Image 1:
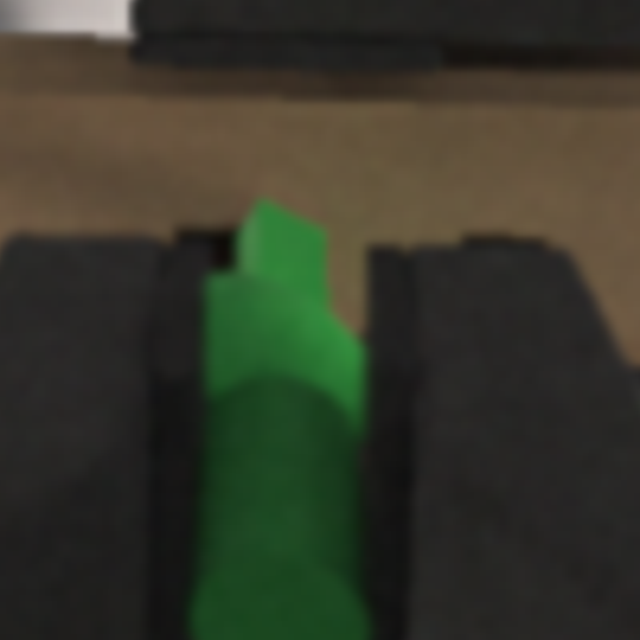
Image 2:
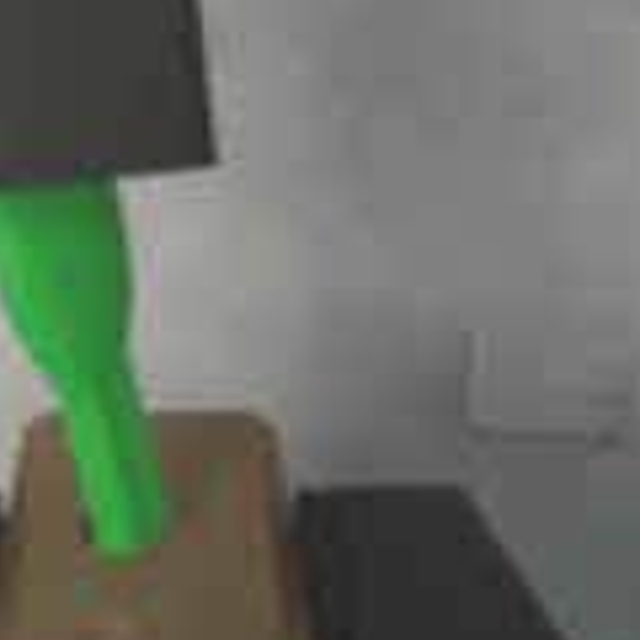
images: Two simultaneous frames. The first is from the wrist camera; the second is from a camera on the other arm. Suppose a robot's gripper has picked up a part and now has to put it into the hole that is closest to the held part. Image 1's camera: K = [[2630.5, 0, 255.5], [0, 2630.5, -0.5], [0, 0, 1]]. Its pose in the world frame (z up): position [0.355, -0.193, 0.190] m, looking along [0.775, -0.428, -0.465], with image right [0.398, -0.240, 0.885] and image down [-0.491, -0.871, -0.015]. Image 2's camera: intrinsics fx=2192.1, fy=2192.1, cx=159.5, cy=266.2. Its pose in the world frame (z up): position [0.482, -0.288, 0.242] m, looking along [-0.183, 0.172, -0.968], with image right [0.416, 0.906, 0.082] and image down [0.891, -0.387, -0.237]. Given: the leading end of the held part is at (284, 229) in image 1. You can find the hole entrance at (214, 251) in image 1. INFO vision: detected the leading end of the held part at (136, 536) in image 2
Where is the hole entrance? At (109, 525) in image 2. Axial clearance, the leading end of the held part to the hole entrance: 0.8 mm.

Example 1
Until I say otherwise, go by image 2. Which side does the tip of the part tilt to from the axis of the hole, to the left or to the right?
Right
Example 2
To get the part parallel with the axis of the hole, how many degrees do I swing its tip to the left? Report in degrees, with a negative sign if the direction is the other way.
14
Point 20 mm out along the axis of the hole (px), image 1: (202, 326)
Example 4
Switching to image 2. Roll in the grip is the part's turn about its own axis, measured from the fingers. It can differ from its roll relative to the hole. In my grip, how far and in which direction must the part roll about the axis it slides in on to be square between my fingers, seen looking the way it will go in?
28° counterclockwise
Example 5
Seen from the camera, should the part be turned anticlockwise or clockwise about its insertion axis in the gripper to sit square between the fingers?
Anticlockwise
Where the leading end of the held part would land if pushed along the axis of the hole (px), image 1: (284, 226)
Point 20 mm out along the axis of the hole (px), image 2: (107, 193)
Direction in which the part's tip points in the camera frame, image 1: [0.01, -0.33, 0.94]
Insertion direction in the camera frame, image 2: [0.00, 0.98, 0.22]
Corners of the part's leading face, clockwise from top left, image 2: (100, 553), (136, 521), (172, 519), (136, 552)
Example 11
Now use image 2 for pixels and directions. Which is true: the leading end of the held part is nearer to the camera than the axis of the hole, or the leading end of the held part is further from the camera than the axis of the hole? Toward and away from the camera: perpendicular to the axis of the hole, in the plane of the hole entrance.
Nearer
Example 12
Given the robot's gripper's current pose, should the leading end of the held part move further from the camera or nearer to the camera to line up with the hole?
Further
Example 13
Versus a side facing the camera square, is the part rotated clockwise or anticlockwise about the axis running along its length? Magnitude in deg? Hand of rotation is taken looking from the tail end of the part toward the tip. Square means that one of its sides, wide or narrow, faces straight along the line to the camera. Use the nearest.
Hard to tell from this view: somewhere between 47° clockwise and 16° clockwise. A closer look or another angle would help.
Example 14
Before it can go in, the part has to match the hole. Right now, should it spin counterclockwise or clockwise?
counterclockwise
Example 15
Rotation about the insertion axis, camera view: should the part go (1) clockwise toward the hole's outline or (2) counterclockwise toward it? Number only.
2
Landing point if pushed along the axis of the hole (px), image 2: (136, 550)
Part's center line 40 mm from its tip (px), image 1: (279, 589)
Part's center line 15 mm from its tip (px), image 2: (72, 288)
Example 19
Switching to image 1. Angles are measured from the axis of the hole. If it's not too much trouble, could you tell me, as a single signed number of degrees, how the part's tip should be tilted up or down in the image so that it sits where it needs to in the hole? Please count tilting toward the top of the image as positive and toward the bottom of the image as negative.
-14°
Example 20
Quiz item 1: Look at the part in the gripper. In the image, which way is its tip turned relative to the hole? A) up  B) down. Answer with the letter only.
A
